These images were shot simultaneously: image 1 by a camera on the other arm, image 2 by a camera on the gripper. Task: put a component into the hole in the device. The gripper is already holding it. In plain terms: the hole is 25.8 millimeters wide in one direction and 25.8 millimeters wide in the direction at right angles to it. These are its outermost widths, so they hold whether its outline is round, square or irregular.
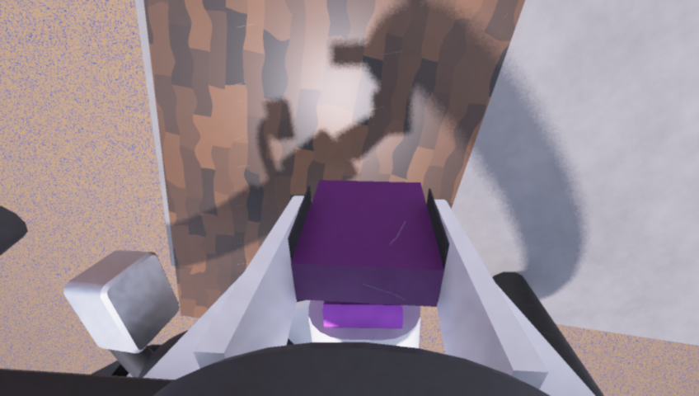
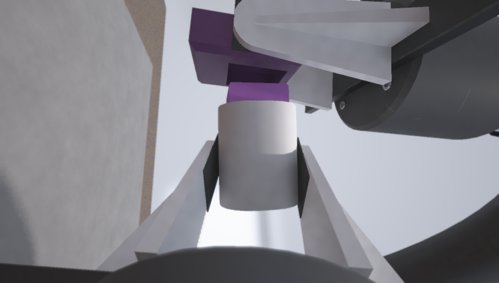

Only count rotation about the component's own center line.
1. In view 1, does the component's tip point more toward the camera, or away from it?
Toward
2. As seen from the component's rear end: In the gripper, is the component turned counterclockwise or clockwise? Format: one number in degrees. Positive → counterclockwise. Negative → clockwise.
-11
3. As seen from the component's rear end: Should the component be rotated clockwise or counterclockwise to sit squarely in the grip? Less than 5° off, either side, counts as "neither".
Counterclockwise
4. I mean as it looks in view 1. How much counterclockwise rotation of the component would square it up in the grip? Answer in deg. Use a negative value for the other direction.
-11
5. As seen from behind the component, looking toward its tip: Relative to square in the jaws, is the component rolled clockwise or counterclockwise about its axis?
Clockwise
